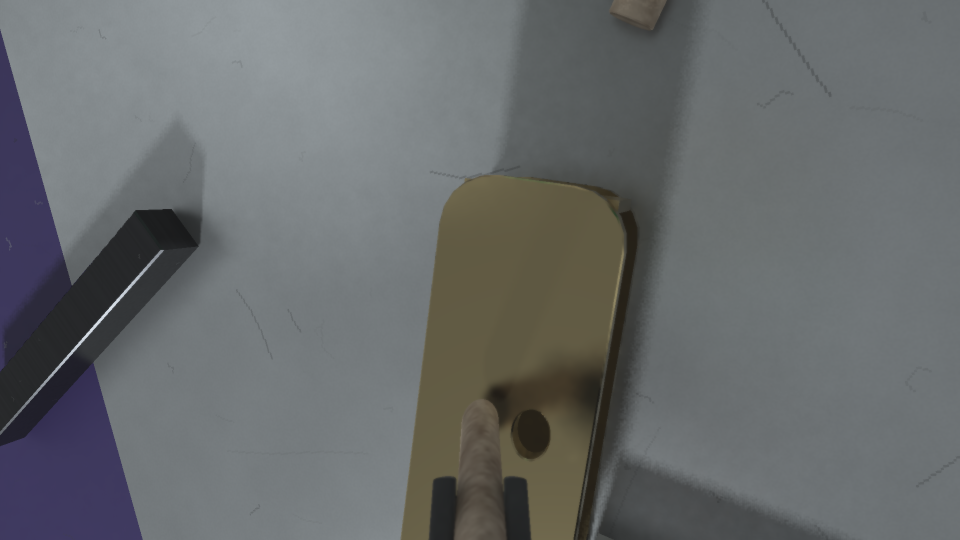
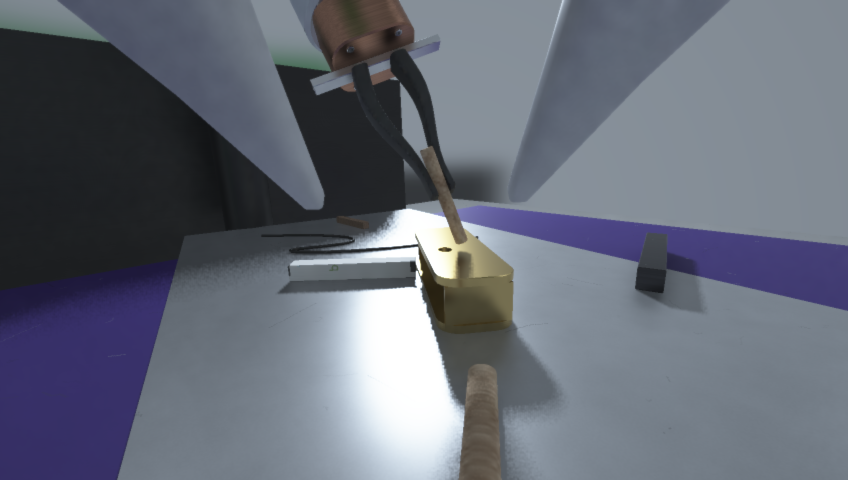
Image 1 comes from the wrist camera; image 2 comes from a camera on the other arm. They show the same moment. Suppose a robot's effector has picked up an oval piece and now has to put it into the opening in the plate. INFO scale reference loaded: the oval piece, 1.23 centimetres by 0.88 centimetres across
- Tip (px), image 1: (480, 422)
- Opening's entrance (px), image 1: (530, 435)
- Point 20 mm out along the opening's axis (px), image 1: (505, 467)
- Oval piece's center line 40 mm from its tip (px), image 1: (480, 513)
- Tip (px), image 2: (461, 241)
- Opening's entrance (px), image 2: (444, 249)
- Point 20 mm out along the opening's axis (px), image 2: (444, 221)
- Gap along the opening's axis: 5.6 mm
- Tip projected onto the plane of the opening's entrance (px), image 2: (461, 249)
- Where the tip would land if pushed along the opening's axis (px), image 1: (487, 415)
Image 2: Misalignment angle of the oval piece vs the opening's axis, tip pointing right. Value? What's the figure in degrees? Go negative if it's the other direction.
20
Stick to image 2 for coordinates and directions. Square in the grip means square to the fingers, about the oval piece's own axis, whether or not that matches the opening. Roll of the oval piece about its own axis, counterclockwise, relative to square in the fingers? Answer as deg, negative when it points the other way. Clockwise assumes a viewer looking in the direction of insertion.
-8
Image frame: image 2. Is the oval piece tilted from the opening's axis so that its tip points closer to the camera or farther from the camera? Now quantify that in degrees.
Farther, 3°
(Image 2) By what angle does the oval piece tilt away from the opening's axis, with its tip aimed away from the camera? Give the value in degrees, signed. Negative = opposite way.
3
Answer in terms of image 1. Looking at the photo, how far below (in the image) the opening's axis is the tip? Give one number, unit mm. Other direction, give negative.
-3.7
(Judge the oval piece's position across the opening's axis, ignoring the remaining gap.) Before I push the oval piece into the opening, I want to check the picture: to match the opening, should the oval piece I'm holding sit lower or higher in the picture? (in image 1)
lower
